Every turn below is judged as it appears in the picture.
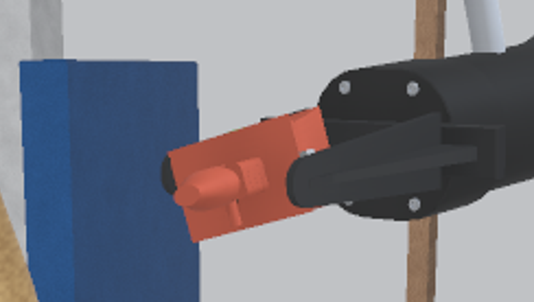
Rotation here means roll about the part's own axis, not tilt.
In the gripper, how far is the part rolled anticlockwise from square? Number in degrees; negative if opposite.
15
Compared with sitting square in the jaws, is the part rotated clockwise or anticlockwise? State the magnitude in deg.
15 deg anticlockwise
